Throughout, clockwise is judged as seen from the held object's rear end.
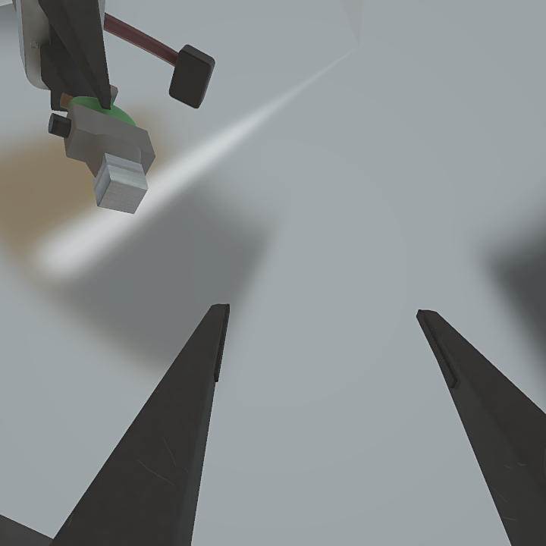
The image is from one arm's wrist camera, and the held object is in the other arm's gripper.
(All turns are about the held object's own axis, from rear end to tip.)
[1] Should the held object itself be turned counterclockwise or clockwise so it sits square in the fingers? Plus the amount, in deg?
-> Clockwise, 14 degrees
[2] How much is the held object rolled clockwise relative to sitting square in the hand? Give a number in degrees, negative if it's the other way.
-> -14
